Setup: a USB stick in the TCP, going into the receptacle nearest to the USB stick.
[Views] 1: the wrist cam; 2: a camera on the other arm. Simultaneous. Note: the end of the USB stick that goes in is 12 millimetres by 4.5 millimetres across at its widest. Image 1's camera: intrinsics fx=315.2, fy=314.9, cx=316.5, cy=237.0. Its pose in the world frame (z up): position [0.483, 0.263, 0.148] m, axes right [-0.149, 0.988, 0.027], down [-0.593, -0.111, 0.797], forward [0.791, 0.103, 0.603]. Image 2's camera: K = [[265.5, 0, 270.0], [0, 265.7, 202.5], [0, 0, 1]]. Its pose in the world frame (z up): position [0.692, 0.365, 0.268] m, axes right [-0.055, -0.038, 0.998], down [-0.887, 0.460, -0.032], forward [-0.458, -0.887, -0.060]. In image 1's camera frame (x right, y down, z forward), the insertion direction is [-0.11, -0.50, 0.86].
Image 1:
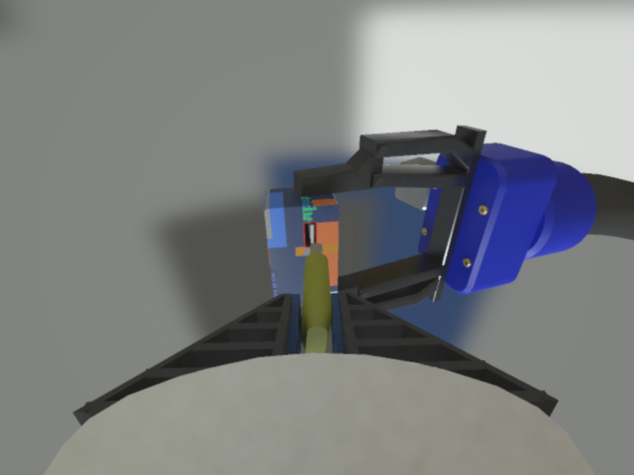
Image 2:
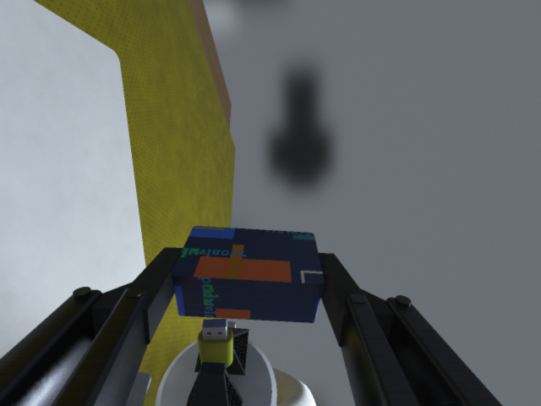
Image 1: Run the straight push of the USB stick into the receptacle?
No. Swing the USB stick's back end 5.6° right and 2.2° away from the camera, pivoting on its tip. Turn it 5.8° counterclockwise, as seen from its back end. Move the USB stick 2.5 mm away from the camera. Then push it straight in.
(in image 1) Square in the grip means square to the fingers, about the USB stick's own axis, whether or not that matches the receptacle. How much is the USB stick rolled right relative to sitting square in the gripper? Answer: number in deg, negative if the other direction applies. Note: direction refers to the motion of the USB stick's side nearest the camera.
5.9
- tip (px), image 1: (315, 255)
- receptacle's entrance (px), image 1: (310, 235)
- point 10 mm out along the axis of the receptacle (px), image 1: (312, 246)
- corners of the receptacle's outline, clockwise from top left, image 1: (304, 223), (315, 222), (315, 246), (305, 246)
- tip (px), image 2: (214, 322)
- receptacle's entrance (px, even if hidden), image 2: (218, 293)
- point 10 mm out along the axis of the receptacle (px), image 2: (218, 307)
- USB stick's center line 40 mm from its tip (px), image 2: (217, 360)
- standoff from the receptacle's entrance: 21.6 mm
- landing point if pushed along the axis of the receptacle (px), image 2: (212, 292)
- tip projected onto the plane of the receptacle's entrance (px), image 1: (310, 230)
